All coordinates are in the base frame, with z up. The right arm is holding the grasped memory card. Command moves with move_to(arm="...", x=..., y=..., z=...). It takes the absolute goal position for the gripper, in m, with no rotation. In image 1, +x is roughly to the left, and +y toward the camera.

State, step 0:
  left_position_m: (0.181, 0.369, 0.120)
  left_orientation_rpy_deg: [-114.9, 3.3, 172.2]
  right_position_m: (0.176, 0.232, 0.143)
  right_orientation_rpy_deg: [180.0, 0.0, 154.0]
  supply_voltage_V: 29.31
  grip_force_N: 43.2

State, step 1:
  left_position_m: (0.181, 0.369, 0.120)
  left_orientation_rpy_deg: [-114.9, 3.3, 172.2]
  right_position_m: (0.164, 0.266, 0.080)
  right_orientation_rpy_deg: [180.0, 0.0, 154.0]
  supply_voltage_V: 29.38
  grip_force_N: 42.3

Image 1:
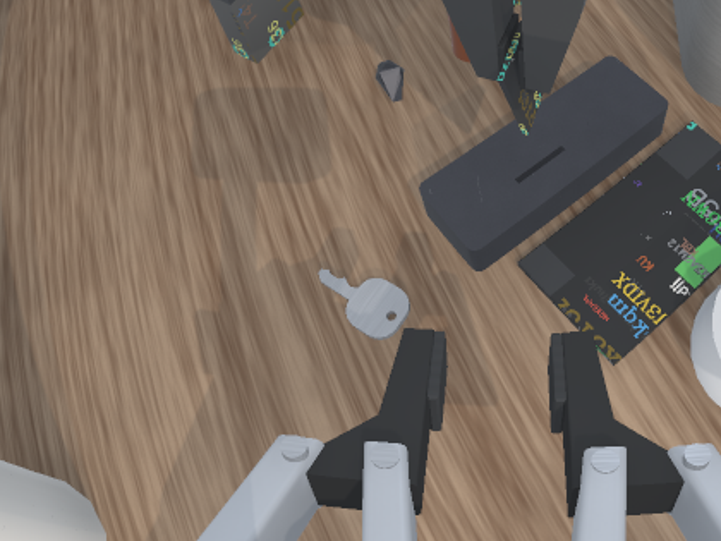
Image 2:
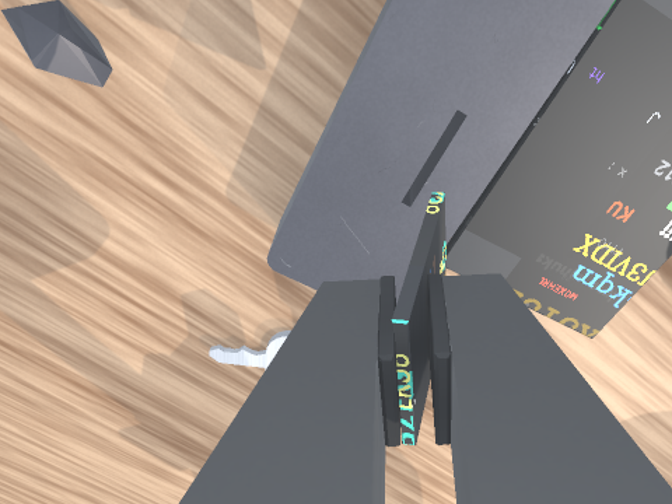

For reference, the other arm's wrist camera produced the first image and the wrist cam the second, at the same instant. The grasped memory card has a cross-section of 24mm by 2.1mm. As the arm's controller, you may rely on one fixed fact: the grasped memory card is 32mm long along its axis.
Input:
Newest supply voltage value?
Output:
29.38 V
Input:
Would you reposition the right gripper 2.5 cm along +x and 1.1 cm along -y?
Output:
move_to(arm="right", x=0.189, y=0.255, z=0.080)
